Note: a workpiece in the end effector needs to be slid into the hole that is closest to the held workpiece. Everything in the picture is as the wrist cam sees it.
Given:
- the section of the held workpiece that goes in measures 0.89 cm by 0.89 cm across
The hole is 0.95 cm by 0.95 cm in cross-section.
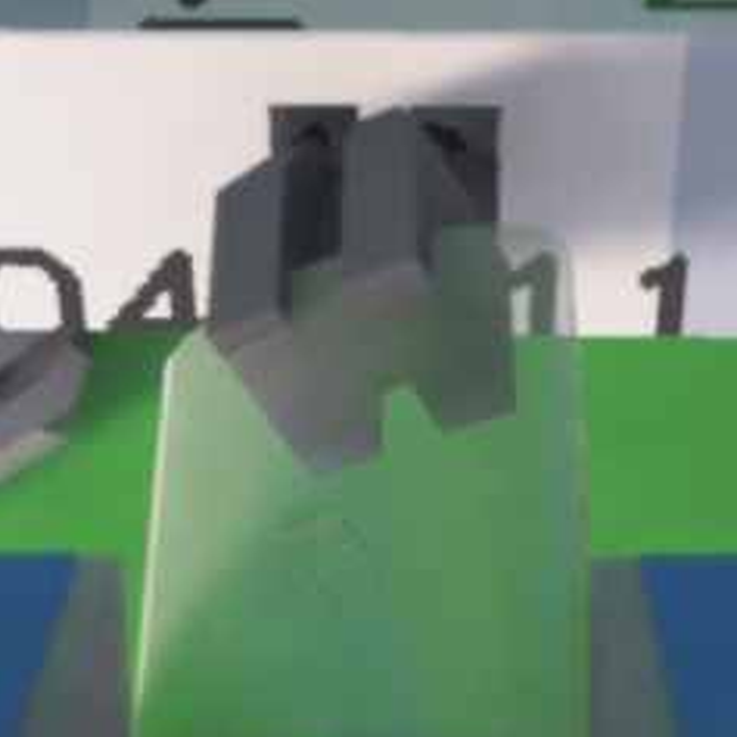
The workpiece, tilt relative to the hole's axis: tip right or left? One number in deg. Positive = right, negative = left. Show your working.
Tip at [365, 177]
20 mm back along its center line: [359, 536]
If it were straight, that would be at [348, 536]
The difference has a component of 10.6 px right
At about 27.58 px/mm, that's 10.6 / 27.58 = 0.4 mm
Its tail end leans asin(0.4 / 20) = 1° that way, so its tip points left
Answer: -1

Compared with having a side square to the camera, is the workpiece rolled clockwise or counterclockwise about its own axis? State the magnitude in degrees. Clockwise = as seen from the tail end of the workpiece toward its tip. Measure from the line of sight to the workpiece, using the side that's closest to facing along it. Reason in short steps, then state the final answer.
Across its tip, its midline runs from [304, 201] to [427, 154]
Square to the camera, that would run from [296, 176] to [434, 178]
So it's rolled about 28° counterclockwise
Answer: counterclockwise, 28°

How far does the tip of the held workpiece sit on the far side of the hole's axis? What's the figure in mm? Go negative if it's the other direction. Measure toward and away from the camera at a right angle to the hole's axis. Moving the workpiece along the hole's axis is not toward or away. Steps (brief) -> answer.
Tip at [365, 177], hole at [385, 193]
Gap along the axis ≈ 0.2 mm
Pushed straight in, it lands at [365, 174]
Its miss has a component of 18.5 px to the near side
Scale that way ≈ 18.22 px/mm
Offset = 18.5 / 18.22 = 1.0 mm
Answer: -1.0

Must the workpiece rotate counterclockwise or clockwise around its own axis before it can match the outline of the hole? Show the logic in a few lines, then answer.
Across its tip, its midline runs from [304, 201] to [427, 154]
Matched to the hole, that would run from [296, 178] to [434, 177]
So it's rolled about 26° counterclockwise
Answer: clockwise

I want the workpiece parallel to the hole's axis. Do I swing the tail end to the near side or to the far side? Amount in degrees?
0°

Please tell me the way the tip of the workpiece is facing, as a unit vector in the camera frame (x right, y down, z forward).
[0.03, -0.70, 0.71]

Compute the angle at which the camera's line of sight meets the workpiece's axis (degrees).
40°
